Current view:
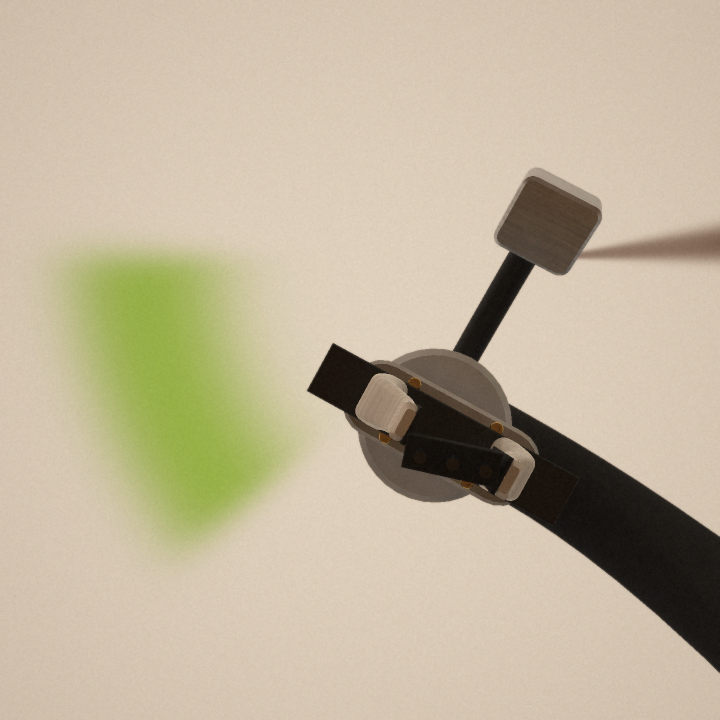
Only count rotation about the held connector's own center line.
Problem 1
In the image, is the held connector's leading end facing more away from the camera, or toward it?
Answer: Toward
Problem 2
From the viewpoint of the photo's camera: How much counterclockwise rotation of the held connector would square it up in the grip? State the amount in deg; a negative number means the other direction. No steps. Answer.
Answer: -16.9
